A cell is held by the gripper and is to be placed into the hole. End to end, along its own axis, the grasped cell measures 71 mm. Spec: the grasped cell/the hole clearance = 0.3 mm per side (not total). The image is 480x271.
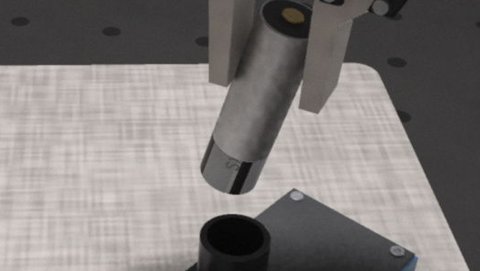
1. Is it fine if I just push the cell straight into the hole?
No. Tilt the cell's top 12° to the left and 6° away from the viewer, pivoting on its tip. Move the cell 4.9 mm to the right and 2.6 mm toward the viewer. Then push it straight in.
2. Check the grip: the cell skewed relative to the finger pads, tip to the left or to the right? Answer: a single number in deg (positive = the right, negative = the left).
-13
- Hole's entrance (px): (235,236)
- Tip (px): (228,173)
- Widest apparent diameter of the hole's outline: 58 px
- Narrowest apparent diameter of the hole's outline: 38 px
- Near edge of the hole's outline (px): (233,255)
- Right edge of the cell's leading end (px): (256,181)
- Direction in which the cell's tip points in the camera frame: [-0.23, 0.69, 0.69]
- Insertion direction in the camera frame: [-0.03, 0.79, 0.61]
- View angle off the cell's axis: 48°
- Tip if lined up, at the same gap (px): (241,179)
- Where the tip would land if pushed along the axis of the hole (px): (222,230)
